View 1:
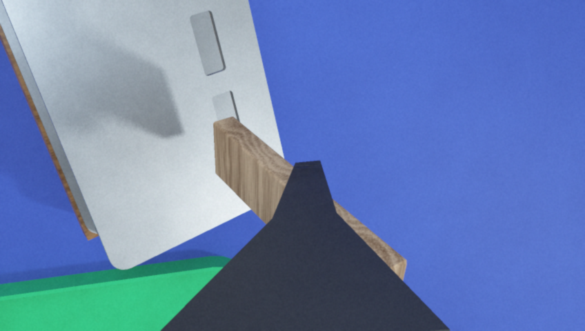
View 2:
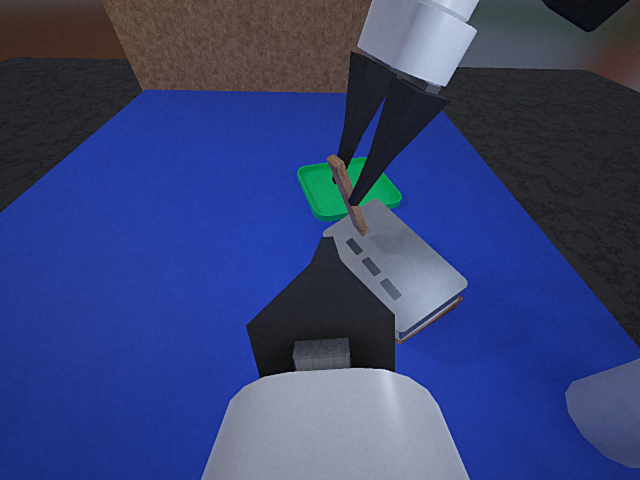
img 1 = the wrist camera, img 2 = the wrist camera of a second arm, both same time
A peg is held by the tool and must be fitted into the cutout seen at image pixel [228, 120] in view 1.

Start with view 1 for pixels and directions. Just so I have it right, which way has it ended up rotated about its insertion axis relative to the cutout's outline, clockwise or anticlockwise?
Clockwise
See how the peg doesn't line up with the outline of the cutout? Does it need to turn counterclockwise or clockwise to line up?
counterclockwise
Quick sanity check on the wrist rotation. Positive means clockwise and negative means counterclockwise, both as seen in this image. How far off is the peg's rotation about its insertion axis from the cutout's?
6°
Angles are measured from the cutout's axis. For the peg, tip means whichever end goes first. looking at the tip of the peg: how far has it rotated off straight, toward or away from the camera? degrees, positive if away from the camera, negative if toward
-11°
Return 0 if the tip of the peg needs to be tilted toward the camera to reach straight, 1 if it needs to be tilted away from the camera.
1
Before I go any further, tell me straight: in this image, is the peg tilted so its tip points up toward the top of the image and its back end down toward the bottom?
Yes
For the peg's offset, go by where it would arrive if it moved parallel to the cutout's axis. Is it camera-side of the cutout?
Yes.
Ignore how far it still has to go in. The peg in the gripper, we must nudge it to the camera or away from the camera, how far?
Away from the camera, 11 mm.
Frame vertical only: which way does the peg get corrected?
Toward the top
